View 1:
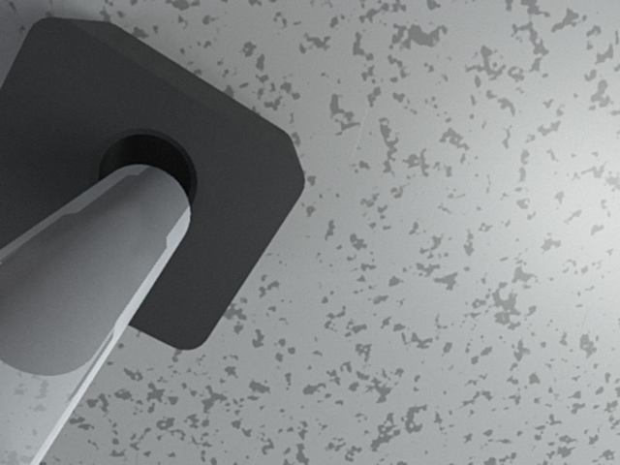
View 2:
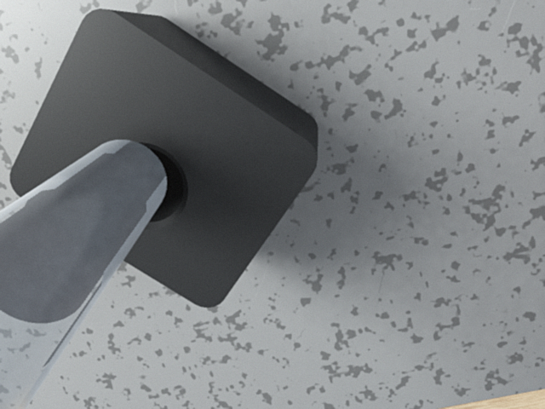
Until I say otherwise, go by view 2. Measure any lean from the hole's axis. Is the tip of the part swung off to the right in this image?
No.
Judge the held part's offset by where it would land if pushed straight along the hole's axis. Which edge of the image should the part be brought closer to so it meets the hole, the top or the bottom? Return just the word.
bottom
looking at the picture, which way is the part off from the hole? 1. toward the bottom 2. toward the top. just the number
2
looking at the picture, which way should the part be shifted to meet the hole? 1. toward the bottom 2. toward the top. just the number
1
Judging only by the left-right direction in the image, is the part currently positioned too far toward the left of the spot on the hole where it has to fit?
Yes
